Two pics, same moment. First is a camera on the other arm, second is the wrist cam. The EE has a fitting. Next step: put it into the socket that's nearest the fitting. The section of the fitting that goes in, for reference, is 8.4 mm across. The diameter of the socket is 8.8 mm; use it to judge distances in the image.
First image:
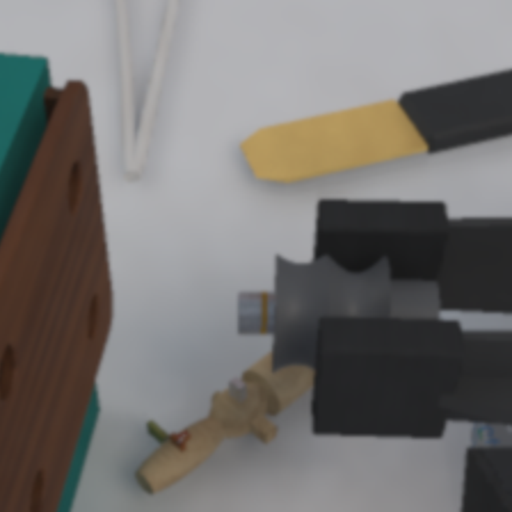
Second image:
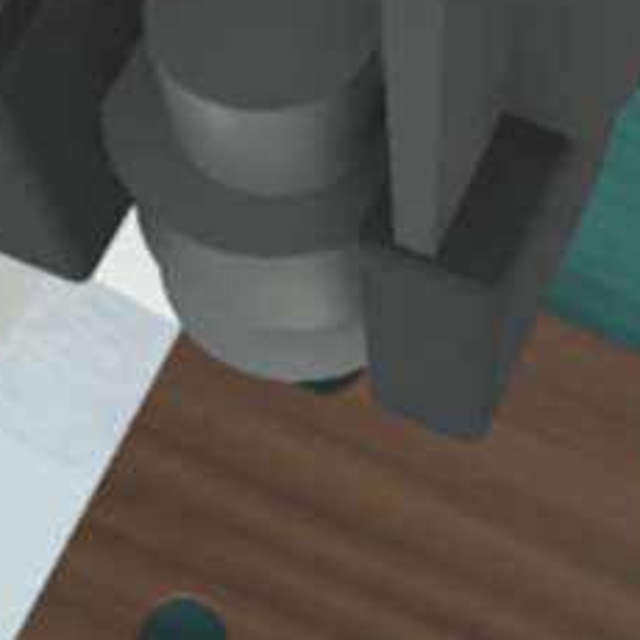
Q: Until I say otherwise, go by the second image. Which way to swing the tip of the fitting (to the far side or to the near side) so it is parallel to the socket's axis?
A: Far side
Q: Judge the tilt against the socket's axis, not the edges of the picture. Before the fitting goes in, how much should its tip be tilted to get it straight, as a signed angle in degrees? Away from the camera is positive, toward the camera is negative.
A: +2°
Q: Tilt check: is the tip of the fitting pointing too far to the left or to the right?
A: right
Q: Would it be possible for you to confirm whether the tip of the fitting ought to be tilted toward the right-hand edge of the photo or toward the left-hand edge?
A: It ought to be tilted toward the left-hand edge.
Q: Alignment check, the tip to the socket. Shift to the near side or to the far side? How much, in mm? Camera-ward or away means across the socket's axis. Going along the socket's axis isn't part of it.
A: 5.1 mm to the far side
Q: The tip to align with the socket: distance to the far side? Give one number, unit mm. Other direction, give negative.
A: 5.1
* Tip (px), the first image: (237, 312)
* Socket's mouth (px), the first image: (93, 318)
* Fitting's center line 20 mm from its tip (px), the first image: (342, 315)
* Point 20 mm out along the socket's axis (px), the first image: (192, 329)
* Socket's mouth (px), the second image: (326, 350)
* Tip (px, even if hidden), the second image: (307, 285)
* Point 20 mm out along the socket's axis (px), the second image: (337, 275)
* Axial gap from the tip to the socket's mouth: 28.8 mm
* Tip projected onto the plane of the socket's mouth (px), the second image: (296, 393)
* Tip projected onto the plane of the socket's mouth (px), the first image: (91, 295)
